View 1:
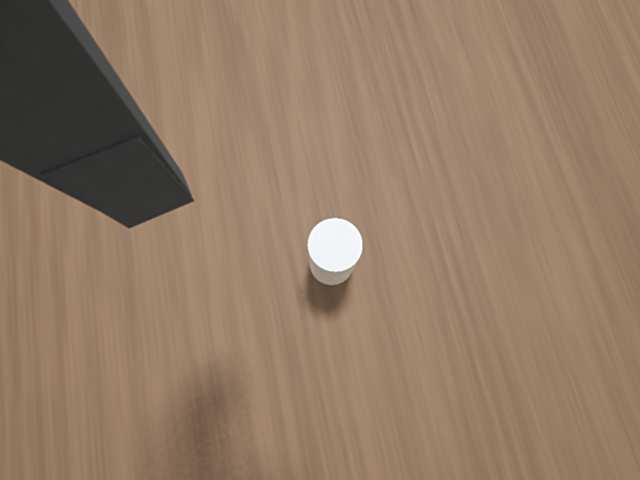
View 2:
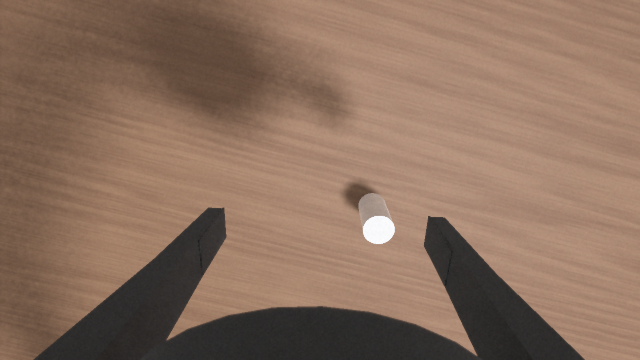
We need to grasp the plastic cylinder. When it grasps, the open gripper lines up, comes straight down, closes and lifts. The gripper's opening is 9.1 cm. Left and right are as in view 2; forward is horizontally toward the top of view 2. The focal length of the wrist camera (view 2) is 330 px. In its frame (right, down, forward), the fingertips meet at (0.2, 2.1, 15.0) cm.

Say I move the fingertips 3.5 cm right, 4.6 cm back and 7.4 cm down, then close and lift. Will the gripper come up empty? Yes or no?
Yes

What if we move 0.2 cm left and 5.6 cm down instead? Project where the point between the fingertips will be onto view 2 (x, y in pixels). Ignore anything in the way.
(322, 184)

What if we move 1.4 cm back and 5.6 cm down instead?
(326, 205)

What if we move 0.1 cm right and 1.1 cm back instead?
(326, 248)

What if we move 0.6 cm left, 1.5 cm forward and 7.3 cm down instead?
(318, 153)

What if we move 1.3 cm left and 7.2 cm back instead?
(298, 347)

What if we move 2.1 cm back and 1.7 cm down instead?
(325, 247)

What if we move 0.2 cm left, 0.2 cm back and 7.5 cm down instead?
(324, 177)

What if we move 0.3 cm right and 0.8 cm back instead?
(332, 242)
